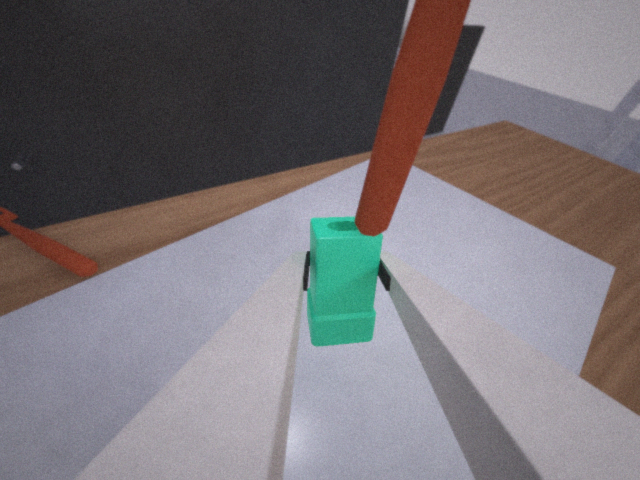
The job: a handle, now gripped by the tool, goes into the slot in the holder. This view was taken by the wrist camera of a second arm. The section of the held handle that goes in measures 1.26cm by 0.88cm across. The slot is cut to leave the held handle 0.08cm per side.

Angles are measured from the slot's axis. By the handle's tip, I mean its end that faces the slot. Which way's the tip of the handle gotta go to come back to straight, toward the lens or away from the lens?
Toward

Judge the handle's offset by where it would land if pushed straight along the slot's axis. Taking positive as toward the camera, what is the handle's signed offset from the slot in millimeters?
+6 mm

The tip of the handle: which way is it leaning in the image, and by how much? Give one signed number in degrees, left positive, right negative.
8°

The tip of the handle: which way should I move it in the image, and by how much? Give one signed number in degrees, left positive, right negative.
-8°

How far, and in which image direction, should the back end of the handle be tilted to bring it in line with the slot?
8° to the left

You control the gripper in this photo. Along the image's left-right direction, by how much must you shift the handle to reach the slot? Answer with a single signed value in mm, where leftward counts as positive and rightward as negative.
+10 mm

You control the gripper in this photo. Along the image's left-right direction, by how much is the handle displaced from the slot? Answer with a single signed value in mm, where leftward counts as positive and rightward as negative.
-10 mm

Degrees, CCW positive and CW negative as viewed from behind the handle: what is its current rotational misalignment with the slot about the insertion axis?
-13°

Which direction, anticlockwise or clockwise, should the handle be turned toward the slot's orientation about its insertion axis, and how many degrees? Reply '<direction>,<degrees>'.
anticlockwise,13

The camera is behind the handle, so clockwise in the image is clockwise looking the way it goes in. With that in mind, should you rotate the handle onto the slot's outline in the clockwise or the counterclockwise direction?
Rotate it in the counterclockwise direction.
